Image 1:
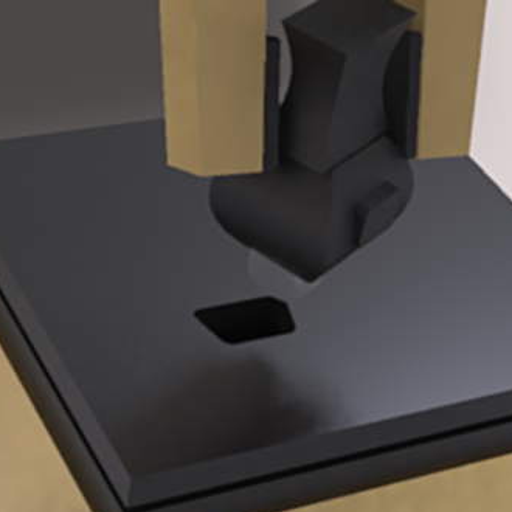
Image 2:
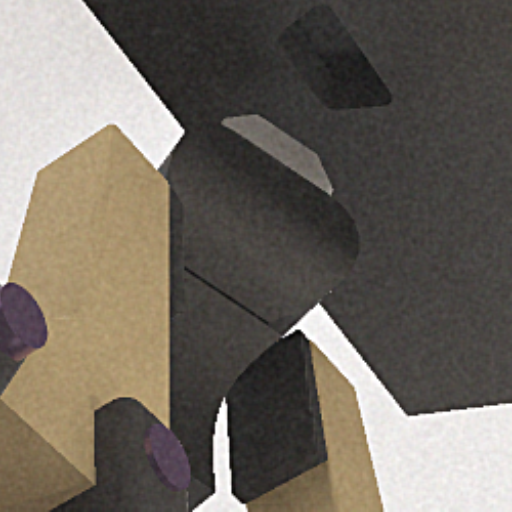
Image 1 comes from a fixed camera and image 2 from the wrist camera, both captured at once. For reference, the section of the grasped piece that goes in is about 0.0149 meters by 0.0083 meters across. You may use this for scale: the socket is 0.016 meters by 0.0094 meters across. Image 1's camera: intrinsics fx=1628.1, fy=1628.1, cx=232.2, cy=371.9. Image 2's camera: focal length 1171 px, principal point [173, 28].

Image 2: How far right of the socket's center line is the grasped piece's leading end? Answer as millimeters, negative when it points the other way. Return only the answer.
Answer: -1.6
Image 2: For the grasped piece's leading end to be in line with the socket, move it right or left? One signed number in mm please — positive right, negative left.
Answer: +1.6
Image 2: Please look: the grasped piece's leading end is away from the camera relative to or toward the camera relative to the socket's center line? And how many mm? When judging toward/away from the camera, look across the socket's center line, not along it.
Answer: Away, 6.0 mm
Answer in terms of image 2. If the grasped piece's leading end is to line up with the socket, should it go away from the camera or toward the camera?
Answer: Toward
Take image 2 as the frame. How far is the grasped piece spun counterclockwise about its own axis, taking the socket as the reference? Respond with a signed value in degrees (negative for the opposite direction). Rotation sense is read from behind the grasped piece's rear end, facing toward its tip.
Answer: +26.2
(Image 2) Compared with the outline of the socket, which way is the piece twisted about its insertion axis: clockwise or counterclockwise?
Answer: It's twisted counterclockwise.
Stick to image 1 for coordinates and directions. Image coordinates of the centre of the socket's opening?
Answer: [249, 320]
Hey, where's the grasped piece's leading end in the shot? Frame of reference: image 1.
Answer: [291, 285]
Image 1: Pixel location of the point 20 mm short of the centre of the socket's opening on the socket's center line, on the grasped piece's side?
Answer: [270, 214]
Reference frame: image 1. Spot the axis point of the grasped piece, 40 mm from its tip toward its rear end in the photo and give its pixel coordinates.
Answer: [342, 50]
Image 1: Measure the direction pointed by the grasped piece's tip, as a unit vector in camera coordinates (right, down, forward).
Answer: [-0.14, 0.74, 0.66]
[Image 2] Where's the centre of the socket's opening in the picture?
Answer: [331, 63]
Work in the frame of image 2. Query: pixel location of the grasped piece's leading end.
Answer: [277, 146]
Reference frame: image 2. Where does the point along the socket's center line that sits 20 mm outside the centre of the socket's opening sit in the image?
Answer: [281, 171]
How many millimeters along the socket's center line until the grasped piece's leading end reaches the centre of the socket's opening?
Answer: 10.8 mm
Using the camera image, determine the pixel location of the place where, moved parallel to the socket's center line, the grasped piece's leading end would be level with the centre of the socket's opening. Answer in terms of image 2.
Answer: [303, 90]
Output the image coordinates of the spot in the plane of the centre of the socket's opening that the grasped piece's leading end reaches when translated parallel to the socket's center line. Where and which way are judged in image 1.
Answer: [279, 341]
